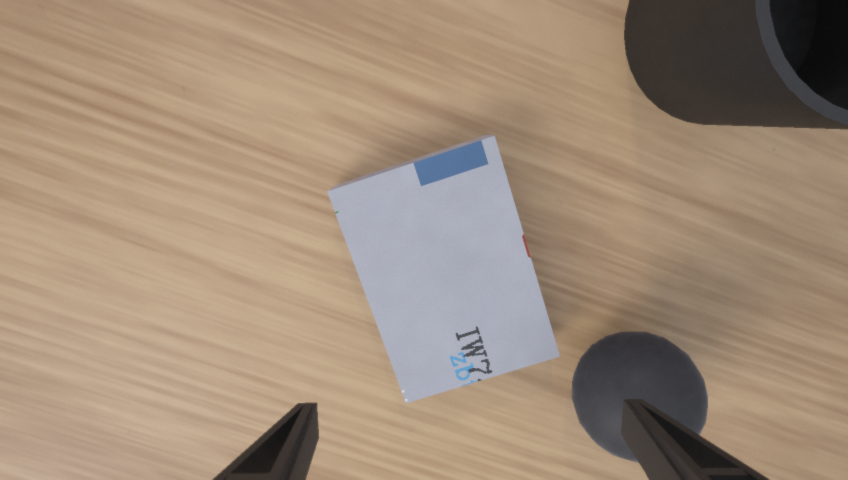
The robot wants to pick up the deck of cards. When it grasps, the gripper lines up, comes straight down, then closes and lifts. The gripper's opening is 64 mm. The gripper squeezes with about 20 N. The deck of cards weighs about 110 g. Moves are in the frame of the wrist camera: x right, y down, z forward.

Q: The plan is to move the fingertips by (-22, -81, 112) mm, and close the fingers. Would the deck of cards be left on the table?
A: Yes
